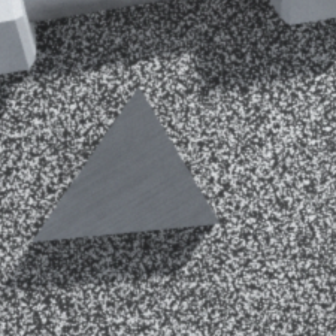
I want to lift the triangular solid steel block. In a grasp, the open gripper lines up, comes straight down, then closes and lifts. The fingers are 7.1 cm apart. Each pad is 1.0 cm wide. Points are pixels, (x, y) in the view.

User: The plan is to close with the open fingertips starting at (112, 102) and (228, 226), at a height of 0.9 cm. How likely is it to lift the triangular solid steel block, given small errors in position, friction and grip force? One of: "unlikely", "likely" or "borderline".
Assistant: likely
